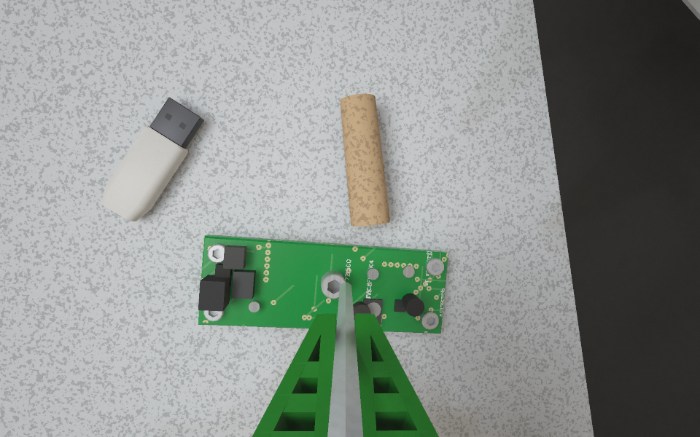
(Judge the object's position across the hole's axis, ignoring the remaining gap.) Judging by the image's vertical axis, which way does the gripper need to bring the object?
Down
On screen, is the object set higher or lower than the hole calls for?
higher
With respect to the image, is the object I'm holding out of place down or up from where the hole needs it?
up
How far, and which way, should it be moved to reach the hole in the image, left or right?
3.2 mm left
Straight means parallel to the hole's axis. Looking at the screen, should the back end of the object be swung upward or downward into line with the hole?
downward
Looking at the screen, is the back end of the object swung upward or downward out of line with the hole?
upward
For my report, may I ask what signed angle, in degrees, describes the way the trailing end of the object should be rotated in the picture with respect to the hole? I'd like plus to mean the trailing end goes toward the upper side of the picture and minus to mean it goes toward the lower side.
-2°
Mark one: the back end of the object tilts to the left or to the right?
left
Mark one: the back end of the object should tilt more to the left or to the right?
right
